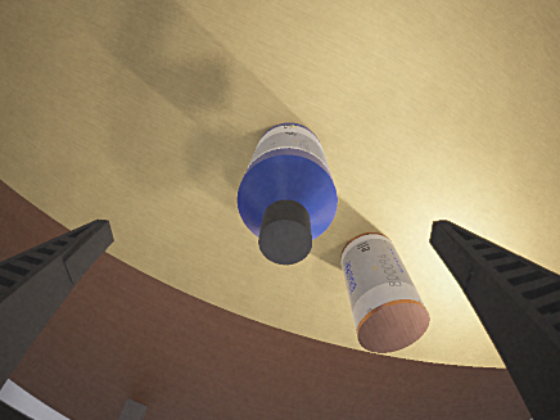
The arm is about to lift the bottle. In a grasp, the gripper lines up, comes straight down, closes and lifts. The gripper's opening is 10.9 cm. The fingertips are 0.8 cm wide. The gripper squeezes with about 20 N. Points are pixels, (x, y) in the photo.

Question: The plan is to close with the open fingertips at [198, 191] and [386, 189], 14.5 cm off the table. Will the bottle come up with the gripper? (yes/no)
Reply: no
